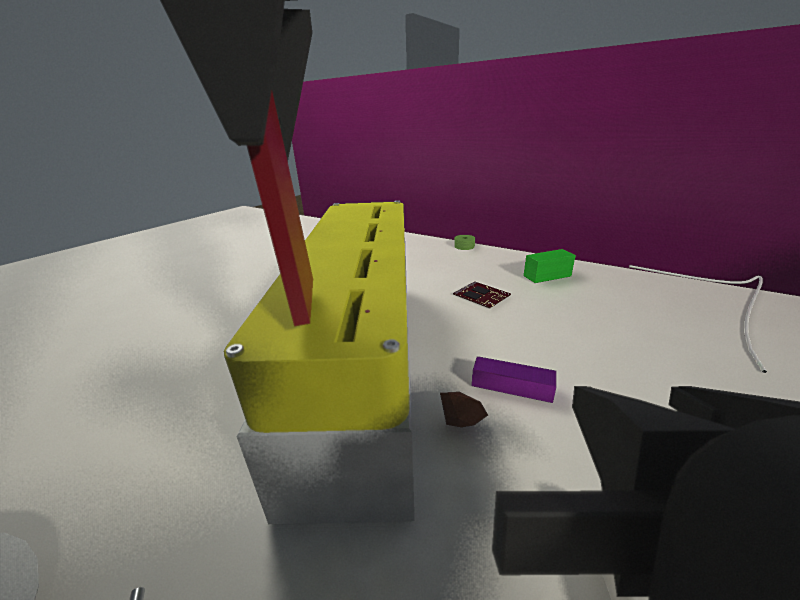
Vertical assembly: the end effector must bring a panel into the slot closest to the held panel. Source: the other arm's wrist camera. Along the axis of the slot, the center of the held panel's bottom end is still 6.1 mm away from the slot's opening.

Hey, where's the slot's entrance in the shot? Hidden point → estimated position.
(351, 312)

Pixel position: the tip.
(305, 300)

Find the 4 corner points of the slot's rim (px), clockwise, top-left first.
(350, 290), (363, 289), (352, 340), (336, 341)

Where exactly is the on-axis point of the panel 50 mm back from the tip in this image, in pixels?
(273, 167)

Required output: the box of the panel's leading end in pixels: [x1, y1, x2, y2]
[294, 279, 313, 326]

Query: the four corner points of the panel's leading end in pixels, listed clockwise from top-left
(300, 281), (313, 279), (310, 324), (294, 326)

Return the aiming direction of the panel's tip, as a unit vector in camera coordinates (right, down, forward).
[0.09, 0.88, 0.46]

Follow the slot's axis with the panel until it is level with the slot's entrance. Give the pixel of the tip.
(307, 313)

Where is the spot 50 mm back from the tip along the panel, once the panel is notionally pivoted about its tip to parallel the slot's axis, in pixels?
(280, 167)

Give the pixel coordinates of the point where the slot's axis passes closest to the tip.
(350, 298)

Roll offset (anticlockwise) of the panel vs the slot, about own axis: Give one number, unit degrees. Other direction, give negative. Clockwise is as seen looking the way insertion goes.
11

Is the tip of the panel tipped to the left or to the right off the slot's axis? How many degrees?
right, 3°

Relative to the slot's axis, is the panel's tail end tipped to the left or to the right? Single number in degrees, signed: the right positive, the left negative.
-3

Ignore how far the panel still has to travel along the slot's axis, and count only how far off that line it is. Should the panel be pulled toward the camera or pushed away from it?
pulled

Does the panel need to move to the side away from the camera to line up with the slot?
No
